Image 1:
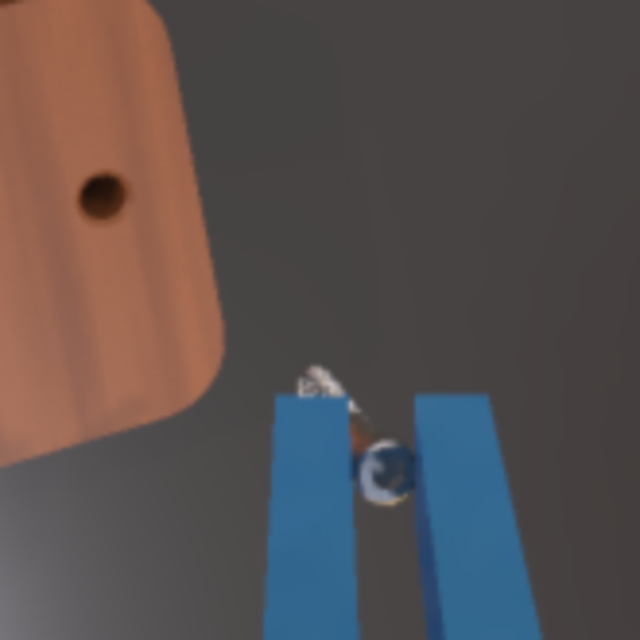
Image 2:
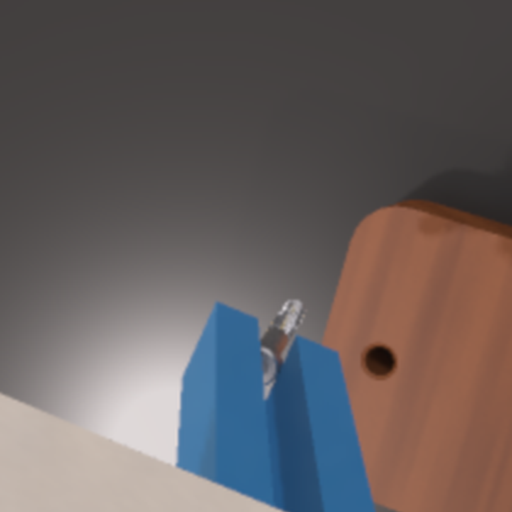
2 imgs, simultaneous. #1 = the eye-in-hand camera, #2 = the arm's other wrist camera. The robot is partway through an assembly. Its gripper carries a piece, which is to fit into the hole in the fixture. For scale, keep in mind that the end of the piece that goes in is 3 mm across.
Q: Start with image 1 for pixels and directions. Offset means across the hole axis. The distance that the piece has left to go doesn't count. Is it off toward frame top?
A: No
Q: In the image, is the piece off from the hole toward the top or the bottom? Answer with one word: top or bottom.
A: bottom
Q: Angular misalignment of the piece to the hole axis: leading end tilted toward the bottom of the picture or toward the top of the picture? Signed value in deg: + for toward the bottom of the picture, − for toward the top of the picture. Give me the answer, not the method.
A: 5.8
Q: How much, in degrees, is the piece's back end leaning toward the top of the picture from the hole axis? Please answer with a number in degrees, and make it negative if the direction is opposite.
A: 5.8
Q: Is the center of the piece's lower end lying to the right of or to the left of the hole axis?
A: right
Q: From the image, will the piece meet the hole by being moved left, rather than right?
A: Yes
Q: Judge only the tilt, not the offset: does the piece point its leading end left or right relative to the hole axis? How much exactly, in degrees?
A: right, 7.2°
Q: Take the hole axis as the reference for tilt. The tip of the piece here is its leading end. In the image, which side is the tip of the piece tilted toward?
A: Right
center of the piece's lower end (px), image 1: (314, 384)
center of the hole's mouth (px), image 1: (104, 198)
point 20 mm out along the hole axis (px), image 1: (168, 268)
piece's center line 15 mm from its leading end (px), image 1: (361, 441)
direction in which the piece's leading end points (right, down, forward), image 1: [-0.15, -0.14, 0.98]
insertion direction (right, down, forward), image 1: [-0.28, -0.23, 0.93]
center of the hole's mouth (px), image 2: (378, 361)
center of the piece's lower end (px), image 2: (294, 310)
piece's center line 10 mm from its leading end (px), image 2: (279, 334)
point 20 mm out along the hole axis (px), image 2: (349, 387)
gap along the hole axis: 30 mm
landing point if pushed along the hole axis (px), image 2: (344, 283)
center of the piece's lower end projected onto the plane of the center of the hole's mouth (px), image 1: (203, 269)
